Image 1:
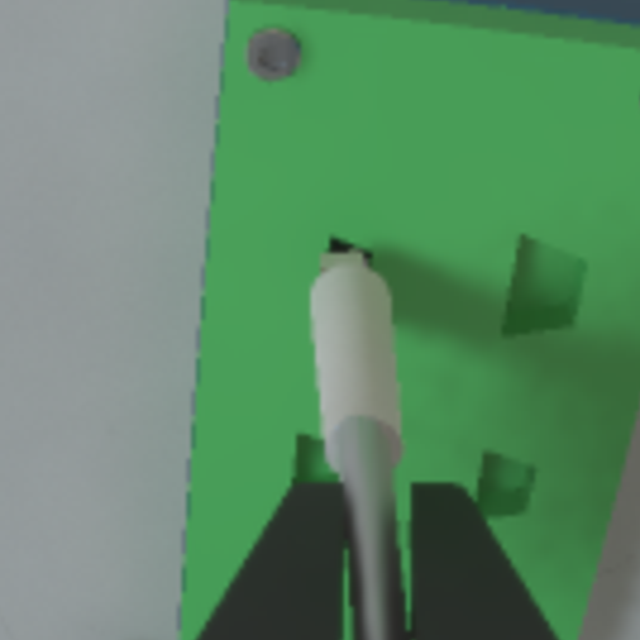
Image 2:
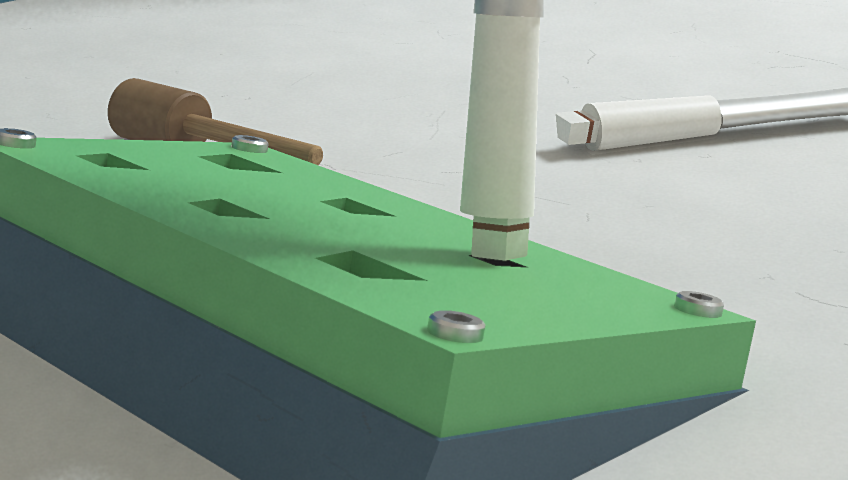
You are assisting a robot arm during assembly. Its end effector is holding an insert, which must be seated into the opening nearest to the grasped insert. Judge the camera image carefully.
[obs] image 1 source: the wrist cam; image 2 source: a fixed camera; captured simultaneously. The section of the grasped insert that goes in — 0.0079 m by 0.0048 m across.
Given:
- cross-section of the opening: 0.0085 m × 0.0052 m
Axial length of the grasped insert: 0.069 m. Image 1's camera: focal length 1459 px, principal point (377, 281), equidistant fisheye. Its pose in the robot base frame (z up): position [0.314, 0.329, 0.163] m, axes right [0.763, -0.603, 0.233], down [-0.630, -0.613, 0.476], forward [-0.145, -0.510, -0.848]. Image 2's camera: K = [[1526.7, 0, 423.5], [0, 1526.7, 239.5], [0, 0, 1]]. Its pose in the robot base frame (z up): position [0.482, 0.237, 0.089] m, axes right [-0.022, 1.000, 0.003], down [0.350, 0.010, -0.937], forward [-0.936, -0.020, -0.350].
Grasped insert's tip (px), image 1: (347, 272)
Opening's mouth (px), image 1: (347, 269)
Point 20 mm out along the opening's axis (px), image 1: (347, 353)
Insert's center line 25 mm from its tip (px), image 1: (359, 402)
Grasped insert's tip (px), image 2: (494, 255)
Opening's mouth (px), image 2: (494, 260)
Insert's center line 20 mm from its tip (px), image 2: (502, 110)
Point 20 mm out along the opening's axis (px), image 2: (520, 117)
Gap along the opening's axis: 0.5 mm
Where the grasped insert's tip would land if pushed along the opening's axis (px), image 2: (493, 259)
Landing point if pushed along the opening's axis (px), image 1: (347, 270)
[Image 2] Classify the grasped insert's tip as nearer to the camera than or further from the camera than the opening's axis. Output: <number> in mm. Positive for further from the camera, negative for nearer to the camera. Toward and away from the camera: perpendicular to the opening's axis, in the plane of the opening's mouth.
0.1
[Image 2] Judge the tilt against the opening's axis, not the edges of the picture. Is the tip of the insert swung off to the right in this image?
Yes.
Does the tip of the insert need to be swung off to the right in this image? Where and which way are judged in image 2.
No.
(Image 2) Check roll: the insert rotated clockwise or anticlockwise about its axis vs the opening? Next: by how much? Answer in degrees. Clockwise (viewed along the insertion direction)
Anticlockwise, 22.7 deg
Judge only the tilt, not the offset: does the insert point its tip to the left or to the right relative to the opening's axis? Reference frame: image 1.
Left
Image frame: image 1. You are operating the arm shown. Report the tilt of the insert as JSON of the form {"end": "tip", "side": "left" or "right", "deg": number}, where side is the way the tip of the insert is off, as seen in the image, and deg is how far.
{"end": "tip", "side": "left", "deg": 3.1}
